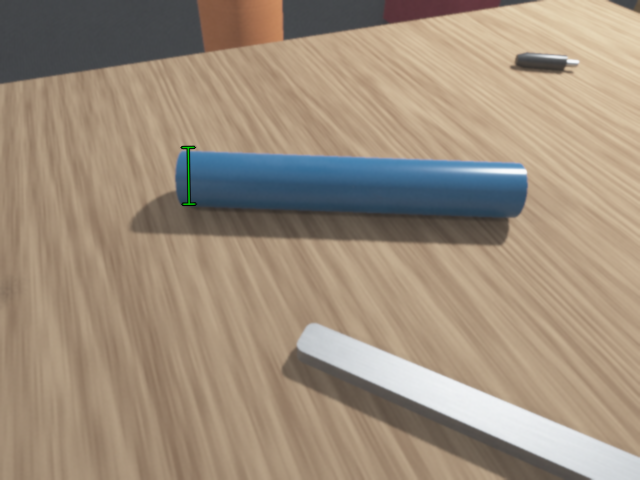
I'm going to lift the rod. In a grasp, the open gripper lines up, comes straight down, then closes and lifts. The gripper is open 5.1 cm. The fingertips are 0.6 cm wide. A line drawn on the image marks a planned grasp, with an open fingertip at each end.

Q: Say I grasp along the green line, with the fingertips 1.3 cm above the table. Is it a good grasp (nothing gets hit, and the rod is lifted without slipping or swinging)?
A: No
